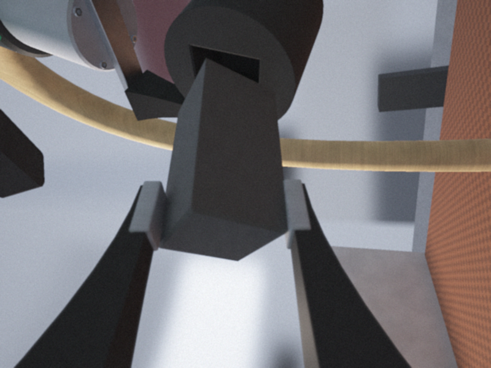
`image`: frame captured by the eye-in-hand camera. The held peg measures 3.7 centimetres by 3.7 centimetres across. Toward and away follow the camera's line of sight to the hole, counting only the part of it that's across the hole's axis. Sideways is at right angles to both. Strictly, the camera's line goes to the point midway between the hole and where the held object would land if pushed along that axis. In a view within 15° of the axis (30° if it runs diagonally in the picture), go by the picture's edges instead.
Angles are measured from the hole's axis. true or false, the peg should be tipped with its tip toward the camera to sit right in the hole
true

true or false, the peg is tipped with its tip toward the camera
false

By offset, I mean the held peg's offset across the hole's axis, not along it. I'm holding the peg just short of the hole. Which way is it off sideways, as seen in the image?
Right.

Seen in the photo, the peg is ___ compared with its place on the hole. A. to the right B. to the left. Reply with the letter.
A

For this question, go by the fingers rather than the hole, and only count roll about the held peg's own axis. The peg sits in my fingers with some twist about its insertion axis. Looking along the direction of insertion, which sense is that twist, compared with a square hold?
Clockwise

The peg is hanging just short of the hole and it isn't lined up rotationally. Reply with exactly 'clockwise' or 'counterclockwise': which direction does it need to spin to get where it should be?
counterclockwise

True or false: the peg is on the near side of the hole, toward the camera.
True

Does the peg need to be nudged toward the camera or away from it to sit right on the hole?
Away from it

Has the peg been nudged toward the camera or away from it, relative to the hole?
Toward it

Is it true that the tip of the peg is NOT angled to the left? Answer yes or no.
no
